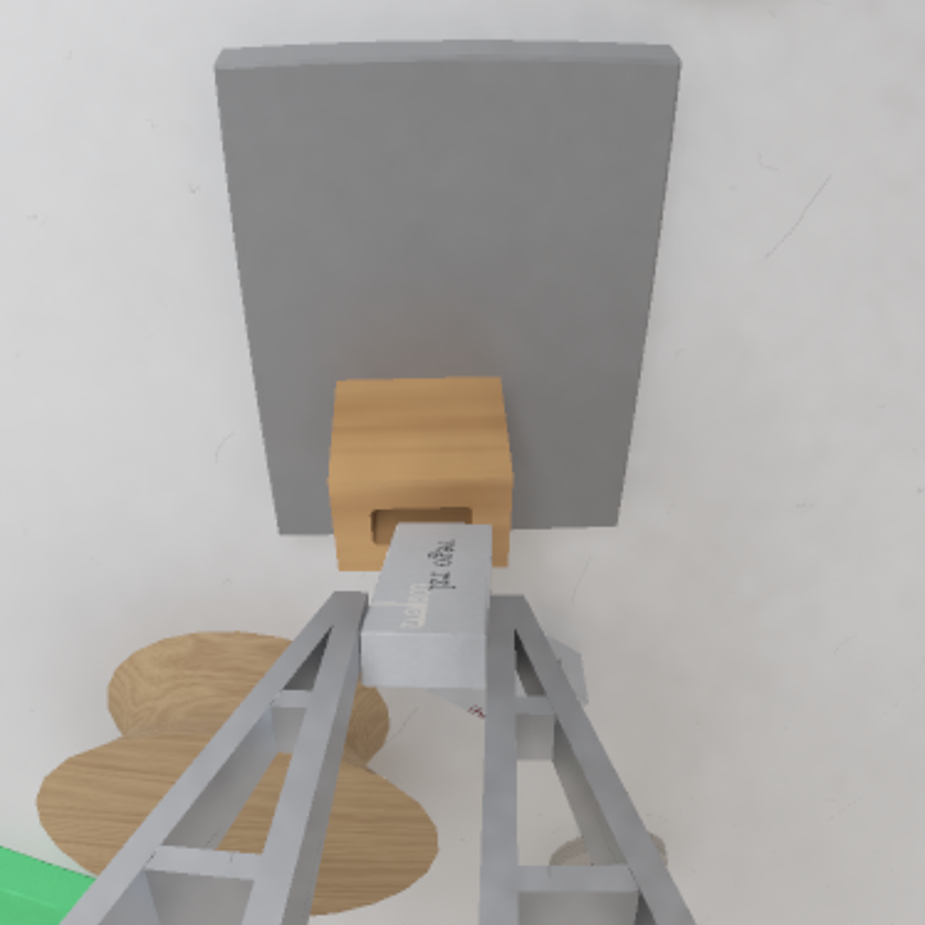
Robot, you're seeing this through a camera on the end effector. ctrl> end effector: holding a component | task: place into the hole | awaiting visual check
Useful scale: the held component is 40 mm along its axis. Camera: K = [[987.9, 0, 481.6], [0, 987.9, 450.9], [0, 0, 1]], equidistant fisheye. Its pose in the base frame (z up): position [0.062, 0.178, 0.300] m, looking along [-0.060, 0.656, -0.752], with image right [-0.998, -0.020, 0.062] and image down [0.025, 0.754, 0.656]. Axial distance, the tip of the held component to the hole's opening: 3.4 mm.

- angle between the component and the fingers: 9°
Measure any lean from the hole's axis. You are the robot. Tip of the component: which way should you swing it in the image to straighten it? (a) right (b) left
b
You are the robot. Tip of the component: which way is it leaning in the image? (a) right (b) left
a
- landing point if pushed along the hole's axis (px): (443, 528)
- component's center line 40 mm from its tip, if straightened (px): (456, 782)
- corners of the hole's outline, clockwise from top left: (369, 509), (473, 506), (472, 543), (372, 545)
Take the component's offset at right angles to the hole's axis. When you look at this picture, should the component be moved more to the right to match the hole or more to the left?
left
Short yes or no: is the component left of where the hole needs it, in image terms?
No
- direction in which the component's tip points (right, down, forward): [0.02, -0.23, 0.97]
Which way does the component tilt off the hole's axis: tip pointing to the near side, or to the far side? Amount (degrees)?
far side, 28°
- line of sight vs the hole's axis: 45°
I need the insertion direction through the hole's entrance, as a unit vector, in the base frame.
[0.00, 0.00, -1.00]
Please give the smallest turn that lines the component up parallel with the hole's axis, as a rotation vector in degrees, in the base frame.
[-28, -5, 0]
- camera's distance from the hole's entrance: 14.8 cm
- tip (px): (444, 544)
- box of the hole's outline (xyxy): [369, 506, 473, 545]
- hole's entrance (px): (421, 526)
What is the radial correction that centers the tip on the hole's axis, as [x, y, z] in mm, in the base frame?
[3.2, -0.4, 0.0]
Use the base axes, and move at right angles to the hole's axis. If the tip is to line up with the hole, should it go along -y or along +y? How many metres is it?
-y, 0.0004 m
